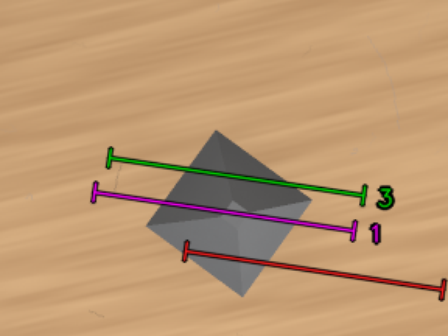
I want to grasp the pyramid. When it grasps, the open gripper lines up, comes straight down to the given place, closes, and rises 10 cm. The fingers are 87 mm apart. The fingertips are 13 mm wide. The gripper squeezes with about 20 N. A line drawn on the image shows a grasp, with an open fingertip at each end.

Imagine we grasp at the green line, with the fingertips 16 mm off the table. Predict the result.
It slips out of the fingers as they lift.
